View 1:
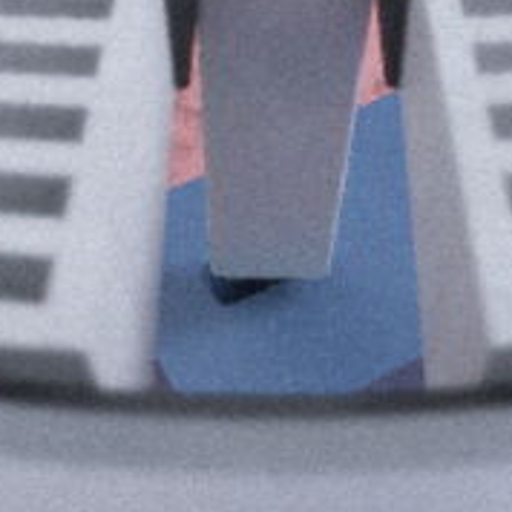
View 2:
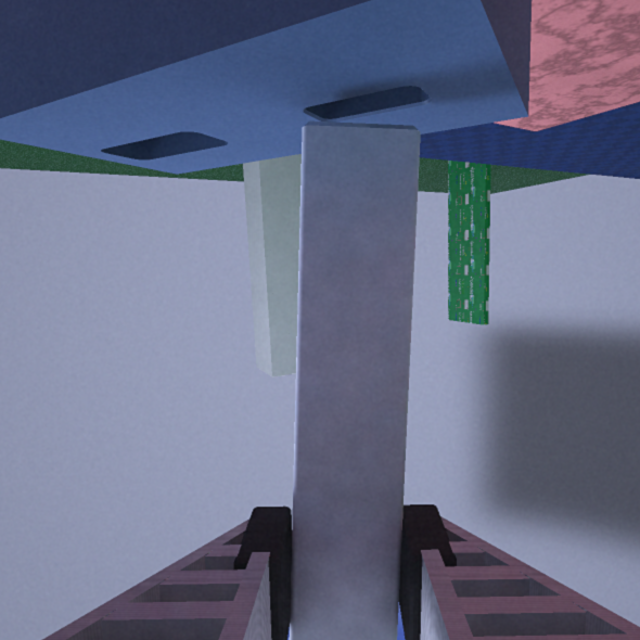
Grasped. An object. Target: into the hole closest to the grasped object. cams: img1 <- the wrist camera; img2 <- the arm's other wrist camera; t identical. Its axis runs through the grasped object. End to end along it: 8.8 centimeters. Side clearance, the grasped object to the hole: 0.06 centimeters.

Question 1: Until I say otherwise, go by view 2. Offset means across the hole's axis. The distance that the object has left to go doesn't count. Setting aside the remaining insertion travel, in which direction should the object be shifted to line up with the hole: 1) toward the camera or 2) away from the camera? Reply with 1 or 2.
2
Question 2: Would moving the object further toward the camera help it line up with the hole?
No
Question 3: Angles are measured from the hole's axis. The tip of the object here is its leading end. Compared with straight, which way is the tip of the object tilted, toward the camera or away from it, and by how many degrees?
Away from the camera, 4.4°
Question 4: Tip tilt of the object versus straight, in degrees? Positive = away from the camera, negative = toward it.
+4.4°
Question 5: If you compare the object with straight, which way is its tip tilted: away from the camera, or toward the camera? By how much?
Away from the camera, 4.4 degrees
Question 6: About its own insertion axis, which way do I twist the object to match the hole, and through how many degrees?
Counterclockwise, through 27.9 degrees.
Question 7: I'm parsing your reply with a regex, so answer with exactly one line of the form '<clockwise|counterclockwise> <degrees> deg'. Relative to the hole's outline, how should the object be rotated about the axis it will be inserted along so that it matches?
counterclockwise 27.9 deg
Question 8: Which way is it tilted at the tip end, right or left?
right
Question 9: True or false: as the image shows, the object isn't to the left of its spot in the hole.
False
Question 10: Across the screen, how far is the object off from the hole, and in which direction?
0.8 mm to the left
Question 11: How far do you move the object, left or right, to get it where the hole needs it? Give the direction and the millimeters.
0.8 mm right
